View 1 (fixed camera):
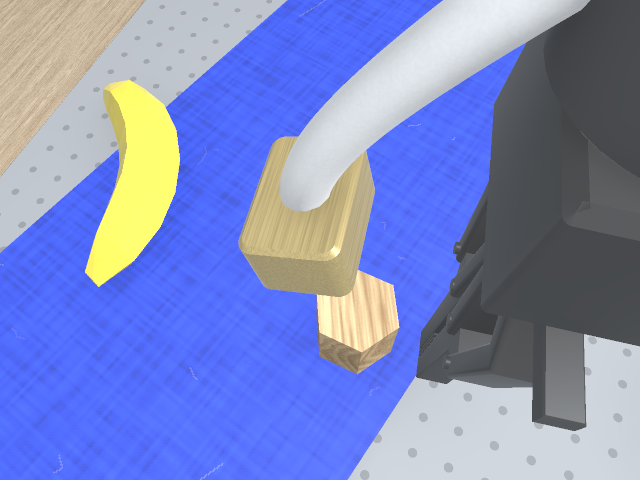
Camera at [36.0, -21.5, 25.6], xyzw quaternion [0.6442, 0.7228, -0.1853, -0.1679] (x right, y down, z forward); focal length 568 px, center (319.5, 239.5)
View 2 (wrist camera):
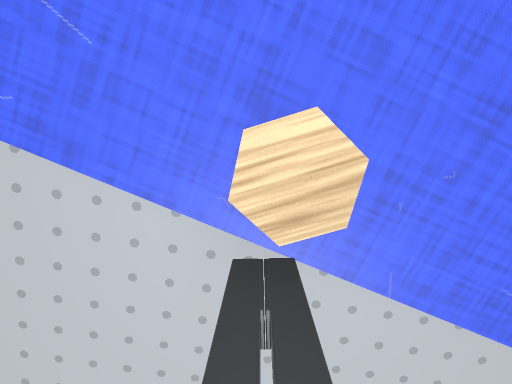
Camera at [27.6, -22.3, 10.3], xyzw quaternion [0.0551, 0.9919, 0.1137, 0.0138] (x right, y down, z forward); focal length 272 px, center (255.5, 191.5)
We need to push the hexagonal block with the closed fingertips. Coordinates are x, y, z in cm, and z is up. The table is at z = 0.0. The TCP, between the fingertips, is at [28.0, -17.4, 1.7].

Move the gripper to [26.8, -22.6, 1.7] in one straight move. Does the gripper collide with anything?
Yes.
